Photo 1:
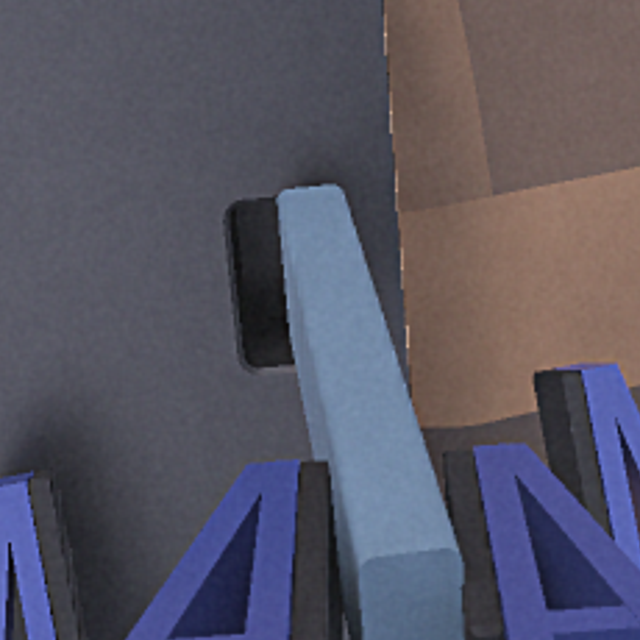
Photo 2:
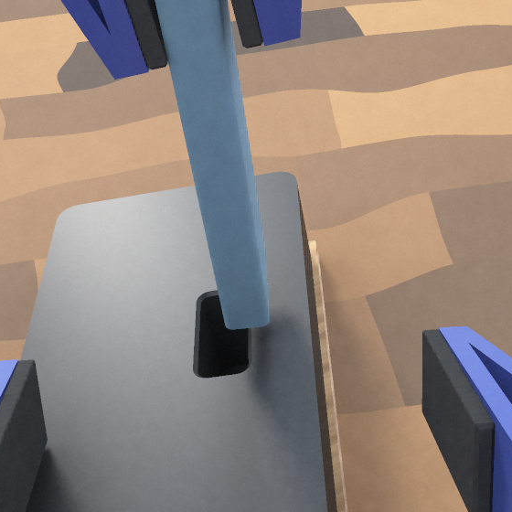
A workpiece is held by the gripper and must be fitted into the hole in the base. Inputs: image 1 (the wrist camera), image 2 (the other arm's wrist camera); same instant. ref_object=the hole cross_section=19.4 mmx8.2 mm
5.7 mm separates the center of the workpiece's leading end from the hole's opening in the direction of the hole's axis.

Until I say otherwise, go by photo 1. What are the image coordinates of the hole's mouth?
[273, 287]

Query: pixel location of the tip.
[316, 266]

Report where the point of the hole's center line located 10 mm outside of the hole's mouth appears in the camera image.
[273, 316]

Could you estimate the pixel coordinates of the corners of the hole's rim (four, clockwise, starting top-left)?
[227, 206], [302, 200], [317, 365], [244, 371]

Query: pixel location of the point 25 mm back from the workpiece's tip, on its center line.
[342, 370]

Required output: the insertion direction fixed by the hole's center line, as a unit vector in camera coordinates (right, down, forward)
[-0.07, -0.32, 0.95]

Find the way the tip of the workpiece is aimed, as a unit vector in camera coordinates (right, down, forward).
[-0.14, -0.41, 0.90]

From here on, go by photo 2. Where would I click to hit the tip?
[246, 285]

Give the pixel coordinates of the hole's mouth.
[222, 330]

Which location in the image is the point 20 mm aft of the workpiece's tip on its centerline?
[229, 193]

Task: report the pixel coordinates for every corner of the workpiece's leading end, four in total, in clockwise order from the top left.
[224, 248], [265, 243], [270, 326], [225, 330]

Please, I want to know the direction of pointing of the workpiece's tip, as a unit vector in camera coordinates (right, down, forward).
[0.14, 0.69, 0.71]

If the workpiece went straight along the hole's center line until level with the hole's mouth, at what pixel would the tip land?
[252, 310]

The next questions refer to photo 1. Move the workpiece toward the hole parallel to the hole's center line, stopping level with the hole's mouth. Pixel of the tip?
[315, 251]

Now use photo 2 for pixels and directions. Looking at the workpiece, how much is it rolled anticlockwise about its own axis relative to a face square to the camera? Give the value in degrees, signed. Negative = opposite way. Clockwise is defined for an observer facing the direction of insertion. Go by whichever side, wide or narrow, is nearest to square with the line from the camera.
-6

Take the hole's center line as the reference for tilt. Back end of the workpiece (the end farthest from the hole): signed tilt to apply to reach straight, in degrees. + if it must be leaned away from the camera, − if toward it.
7°

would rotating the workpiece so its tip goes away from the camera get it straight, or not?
no

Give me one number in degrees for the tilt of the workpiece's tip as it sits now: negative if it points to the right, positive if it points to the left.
+2°

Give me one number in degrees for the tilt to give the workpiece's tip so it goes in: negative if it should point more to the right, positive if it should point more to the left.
-2°

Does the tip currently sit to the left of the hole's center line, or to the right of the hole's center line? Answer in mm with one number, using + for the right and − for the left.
5.6

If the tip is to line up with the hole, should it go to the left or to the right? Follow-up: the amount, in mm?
Left, 5.6 mm

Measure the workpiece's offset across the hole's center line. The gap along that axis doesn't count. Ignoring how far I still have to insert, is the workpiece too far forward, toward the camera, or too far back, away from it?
It's too far back.

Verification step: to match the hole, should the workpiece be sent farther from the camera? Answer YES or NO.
NO
